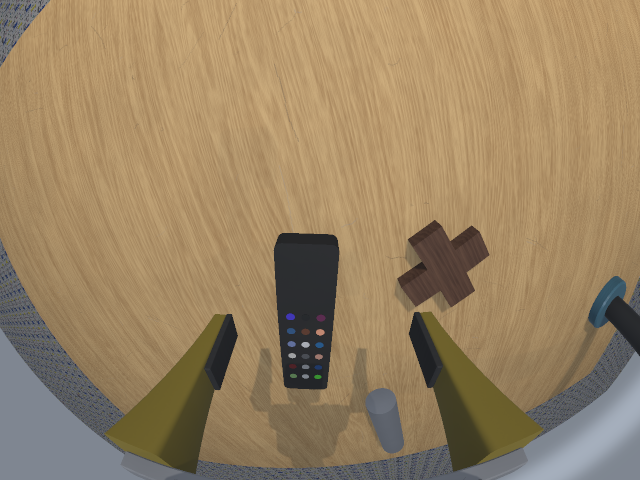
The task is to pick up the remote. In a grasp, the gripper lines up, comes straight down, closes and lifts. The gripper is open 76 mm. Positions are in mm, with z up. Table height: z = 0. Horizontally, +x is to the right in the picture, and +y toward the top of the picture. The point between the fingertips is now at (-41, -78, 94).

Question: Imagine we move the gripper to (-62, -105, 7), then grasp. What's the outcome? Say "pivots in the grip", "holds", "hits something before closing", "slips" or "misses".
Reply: holds

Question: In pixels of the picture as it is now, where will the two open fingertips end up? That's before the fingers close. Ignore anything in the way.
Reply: (246, 273) and (345, 273)

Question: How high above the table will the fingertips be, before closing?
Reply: 7 mm

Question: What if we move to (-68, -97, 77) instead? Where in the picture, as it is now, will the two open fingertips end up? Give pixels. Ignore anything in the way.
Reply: (204, 325) and (344, 329)

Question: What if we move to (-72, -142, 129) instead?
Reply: (194, 442) and (336, 456)

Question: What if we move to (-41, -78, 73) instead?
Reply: (246, 296) and (399, 294)

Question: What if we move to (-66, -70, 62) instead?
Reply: (205, 270) and (348, 270)

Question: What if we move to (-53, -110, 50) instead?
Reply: (244, 313) and (363, 314)

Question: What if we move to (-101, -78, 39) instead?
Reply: (175, 260) and (286, 261)

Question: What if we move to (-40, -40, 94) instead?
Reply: (220, 245) and (431, 242)

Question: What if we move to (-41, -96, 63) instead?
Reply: (255, 310) and (389, 308)
